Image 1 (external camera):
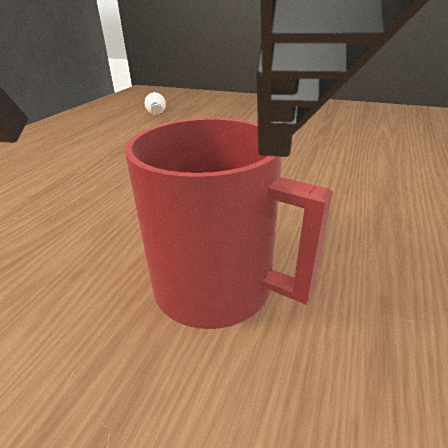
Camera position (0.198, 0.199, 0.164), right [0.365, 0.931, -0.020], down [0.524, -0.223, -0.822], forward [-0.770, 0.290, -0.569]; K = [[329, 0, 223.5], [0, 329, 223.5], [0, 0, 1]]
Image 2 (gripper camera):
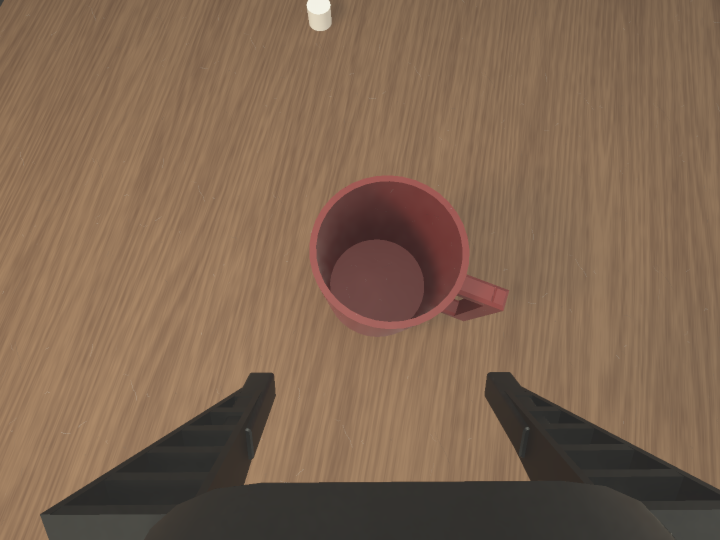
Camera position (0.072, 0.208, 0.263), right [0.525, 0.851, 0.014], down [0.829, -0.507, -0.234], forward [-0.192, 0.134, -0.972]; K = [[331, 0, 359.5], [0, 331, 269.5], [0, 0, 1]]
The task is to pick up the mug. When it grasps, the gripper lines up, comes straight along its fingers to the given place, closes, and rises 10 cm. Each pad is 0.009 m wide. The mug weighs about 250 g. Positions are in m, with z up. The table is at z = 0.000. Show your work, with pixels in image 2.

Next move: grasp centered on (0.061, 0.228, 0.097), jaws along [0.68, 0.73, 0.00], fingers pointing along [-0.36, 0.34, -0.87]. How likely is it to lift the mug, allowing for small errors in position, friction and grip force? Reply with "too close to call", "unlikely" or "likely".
Open fingertips: (298, 292) and (459, 325)
Their height above the table: 0.097 m
Way in: clear.
The fingers overlap it by 0.007 m from their tips.
They meet a corner or a slope.
That's too steep for friction to hold.
Answer: unlikely
